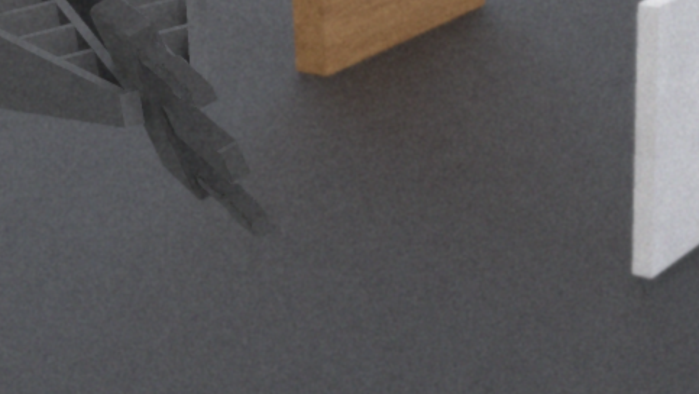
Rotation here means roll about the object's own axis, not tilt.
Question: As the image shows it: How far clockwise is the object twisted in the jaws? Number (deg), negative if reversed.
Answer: -15

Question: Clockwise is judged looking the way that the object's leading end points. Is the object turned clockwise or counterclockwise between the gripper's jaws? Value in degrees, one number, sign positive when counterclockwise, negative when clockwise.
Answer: -15

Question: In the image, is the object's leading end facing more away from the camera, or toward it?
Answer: toward

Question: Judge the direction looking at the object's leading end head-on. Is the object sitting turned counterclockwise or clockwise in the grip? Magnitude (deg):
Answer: 15° counterclockwise

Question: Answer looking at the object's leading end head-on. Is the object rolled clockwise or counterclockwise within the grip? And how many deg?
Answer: 15° counterclockwise
